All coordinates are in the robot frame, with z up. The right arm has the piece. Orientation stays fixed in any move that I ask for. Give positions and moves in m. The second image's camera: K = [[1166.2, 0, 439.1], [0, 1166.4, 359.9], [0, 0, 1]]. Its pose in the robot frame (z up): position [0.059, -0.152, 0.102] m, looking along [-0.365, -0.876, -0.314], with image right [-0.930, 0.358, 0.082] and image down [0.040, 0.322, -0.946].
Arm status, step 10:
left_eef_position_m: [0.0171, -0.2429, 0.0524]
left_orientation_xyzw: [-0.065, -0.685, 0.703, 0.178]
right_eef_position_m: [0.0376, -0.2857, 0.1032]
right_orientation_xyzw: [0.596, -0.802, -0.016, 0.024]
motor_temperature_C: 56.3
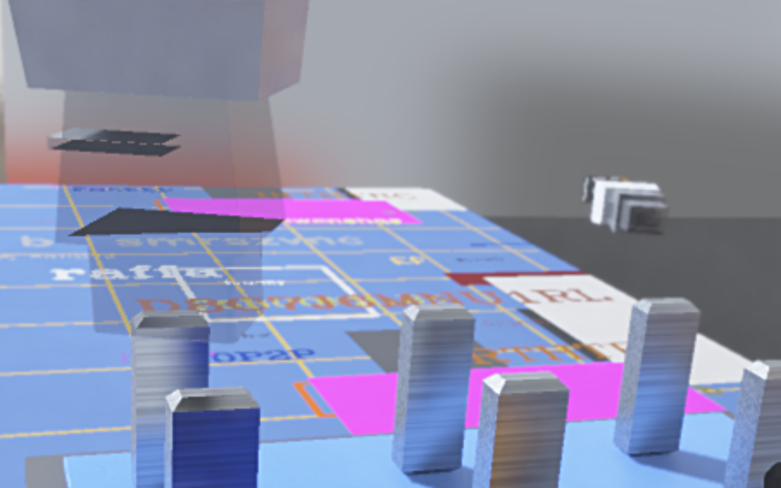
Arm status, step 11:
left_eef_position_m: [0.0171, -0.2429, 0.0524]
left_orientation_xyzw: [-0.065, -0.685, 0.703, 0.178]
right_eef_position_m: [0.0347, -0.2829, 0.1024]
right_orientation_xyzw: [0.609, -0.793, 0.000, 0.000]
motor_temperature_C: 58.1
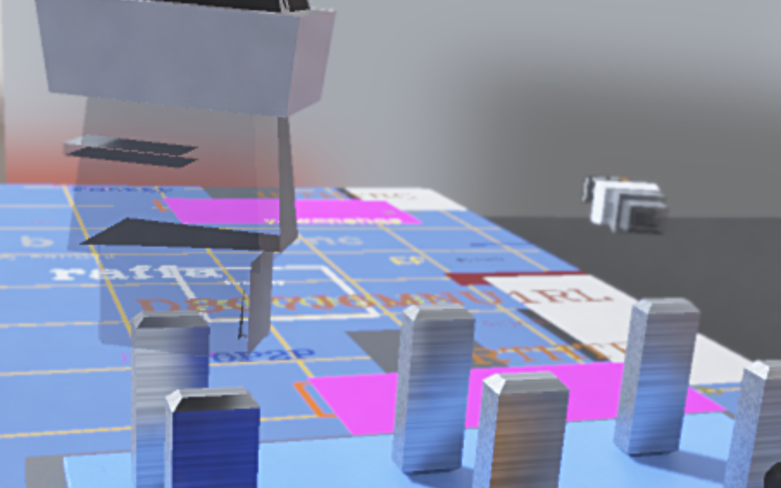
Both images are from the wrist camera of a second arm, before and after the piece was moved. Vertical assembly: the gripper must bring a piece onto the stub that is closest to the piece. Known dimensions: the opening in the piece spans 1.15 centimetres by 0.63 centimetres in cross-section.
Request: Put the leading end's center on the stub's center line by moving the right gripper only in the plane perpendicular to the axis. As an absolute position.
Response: [0.0312, -0.2846, 0.1024]
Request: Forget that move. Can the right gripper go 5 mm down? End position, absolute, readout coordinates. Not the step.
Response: [0.0347, -0.2829, 0.0974]
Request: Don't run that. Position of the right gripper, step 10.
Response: [0.0376, -0.2857, 0.1032]
